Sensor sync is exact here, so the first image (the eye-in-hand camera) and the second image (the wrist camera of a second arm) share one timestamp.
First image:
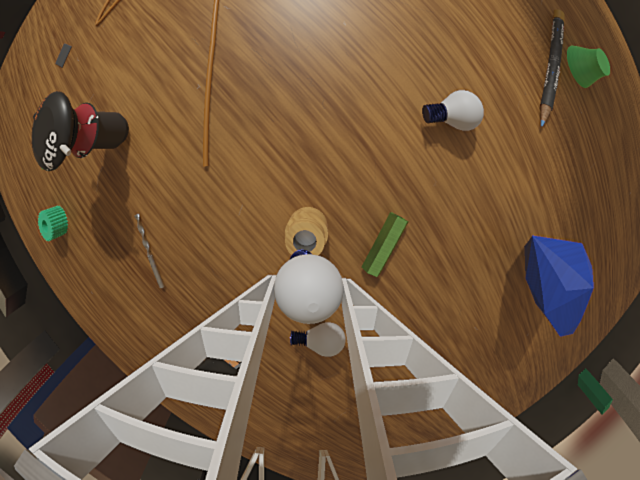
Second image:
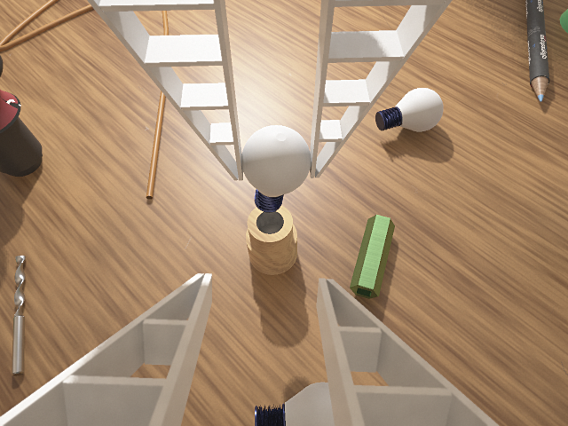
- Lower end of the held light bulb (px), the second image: (267, 201)
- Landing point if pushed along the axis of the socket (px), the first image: (304, 245)
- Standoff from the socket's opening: 21 mm
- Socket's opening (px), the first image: (304, 241)

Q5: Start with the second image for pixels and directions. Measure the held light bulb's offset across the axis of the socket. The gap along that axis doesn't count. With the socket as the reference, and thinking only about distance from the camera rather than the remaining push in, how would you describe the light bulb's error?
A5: Closer to the camera than the target

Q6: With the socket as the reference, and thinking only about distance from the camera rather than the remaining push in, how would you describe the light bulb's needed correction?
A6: Further from the camera
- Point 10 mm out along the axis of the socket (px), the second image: (268, 210)
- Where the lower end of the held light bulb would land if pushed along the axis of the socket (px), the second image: (270, 226)

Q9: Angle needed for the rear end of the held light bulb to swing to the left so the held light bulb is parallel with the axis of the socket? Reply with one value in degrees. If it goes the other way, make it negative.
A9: +10

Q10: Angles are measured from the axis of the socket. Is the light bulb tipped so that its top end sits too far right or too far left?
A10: right
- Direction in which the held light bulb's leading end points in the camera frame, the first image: [-0.16, -0.31, 0.94]
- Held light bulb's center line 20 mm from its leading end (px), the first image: (306, 280)
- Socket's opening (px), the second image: (270, 222)
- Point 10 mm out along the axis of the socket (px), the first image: (303, 248)
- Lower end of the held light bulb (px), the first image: (301, 260)
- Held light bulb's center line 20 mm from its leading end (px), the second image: (273, 172)

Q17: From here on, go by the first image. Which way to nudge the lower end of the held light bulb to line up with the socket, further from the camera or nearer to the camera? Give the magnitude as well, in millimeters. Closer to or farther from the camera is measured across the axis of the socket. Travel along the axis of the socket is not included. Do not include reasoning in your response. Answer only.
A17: 2 mm nearer
